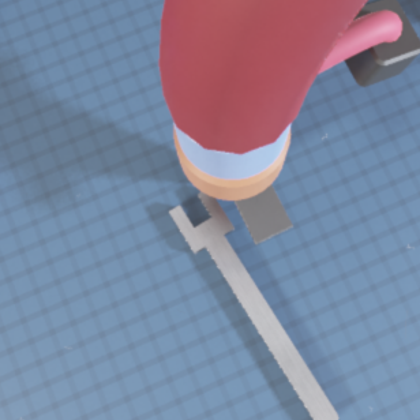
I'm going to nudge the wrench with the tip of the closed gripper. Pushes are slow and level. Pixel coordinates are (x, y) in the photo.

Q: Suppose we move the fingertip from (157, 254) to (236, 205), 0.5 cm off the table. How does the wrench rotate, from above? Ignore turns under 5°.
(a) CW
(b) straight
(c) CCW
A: a

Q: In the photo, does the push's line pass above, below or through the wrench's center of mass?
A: Above it

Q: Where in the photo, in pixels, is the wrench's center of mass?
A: (250, 298)

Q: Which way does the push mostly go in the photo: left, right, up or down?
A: right
